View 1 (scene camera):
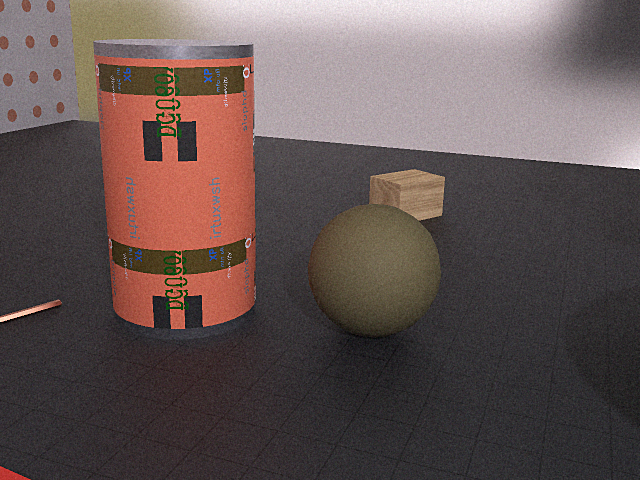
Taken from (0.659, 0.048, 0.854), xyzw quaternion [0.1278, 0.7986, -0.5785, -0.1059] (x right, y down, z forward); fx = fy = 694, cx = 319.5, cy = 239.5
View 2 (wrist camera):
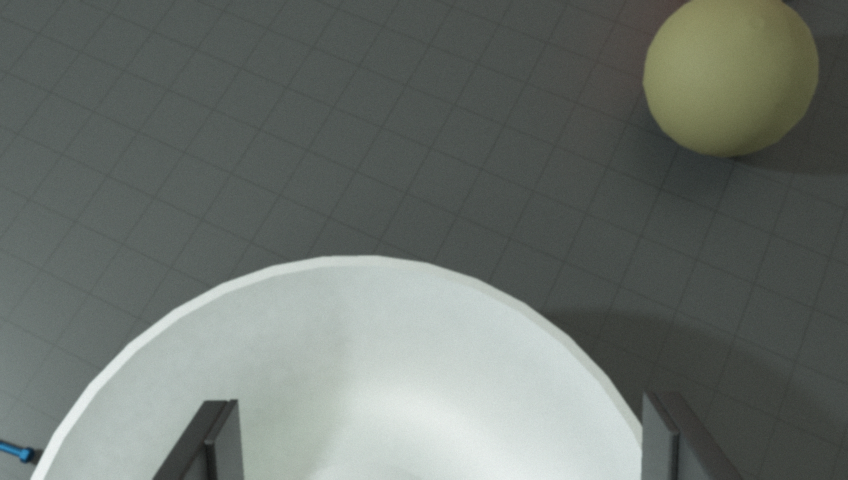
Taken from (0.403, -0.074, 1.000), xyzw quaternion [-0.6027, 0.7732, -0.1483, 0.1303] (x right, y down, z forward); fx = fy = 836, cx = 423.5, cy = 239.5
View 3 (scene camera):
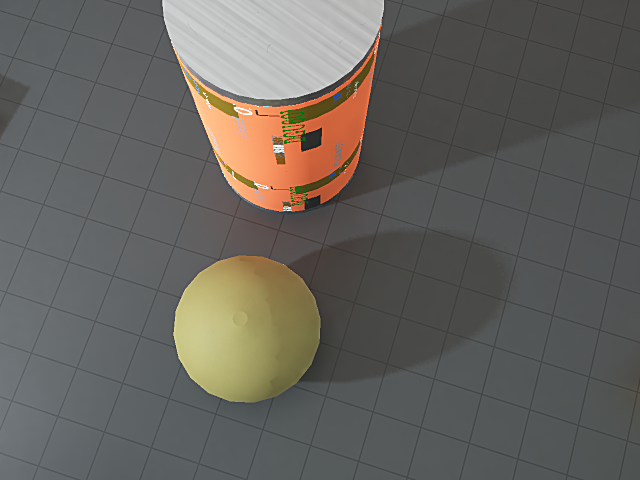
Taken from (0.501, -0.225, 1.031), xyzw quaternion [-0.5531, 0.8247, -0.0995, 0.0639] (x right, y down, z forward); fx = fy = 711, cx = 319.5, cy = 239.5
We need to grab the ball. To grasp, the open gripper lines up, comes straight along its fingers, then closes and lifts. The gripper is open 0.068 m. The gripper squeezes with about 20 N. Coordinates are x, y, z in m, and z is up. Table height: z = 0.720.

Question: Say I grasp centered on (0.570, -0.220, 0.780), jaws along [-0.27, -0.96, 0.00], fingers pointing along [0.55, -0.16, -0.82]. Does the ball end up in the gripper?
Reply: No
